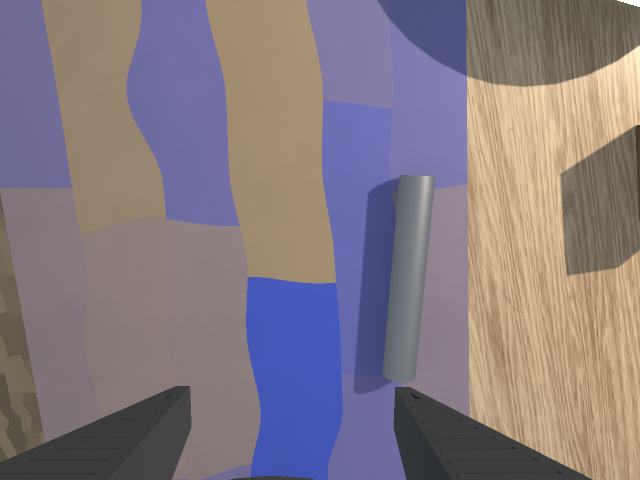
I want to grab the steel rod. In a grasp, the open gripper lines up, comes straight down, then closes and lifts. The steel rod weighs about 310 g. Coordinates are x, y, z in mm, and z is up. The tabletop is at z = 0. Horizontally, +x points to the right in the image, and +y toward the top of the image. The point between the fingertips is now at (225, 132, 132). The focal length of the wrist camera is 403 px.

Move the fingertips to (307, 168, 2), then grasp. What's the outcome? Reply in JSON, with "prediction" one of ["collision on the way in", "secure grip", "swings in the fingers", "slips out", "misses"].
{"prediction": "secure grip"}

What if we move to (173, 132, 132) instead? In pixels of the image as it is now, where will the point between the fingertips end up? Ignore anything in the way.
(122, 409)

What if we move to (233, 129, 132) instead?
(321, 417)
